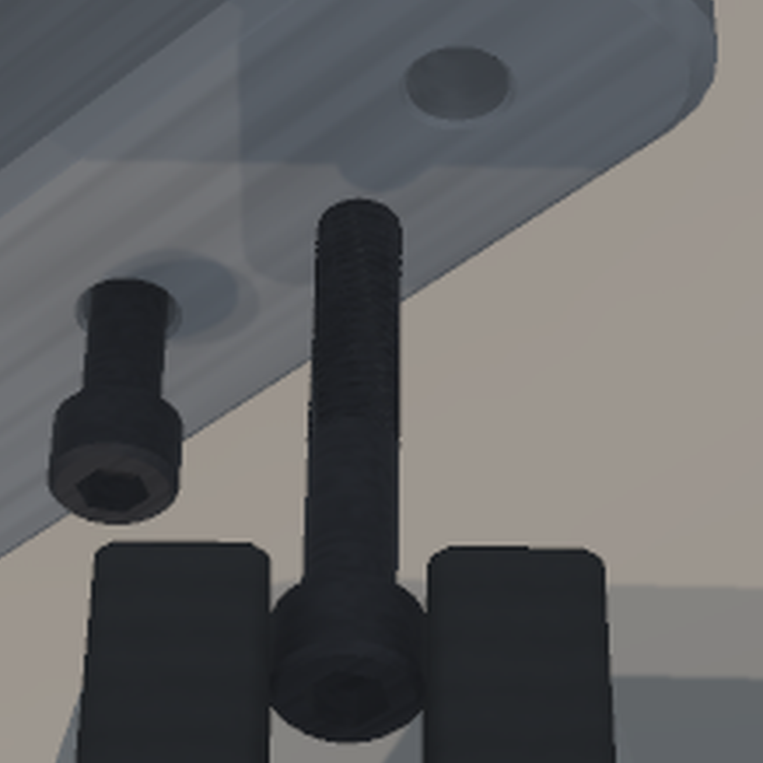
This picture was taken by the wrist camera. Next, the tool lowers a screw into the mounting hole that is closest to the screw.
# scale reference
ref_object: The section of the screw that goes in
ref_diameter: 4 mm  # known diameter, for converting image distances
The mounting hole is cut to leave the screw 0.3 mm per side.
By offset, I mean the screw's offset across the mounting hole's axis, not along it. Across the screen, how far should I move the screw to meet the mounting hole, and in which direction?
4.5 mm to the right

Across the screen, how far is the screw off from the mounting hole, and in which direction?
4.5 mm to the left

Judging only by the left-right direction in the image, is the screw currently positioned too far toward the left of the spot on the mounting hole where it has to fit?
Yes

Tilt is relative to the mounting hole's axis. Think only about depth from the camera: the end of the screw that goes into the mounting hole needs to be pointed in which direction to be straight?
Toward the camera

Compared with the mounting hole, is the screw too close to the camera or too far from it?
Too far

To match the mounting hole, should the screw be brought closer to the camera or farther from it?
Closer

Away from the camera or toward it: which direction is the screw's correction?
Toward the camera.
